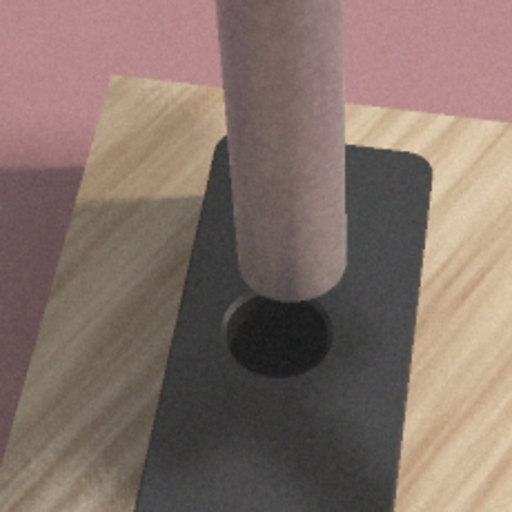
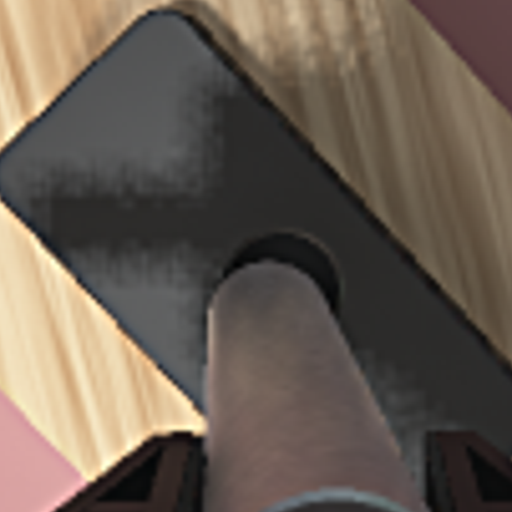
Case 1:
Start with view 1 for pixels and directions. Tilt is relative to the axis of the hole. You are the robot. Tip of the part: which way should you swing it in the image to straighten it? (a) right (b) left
b
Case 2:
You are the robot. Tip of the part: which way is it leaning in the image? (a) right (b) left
a
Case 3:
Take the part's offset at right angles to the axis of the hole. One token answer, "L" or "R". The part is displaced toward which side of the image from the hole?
R
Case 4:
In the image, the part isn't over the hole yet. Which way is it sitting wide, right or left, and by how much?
Right, 2 mm
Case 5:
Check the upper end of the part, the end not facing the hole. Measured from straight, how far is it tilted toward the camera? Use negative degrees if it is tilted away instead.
-5°
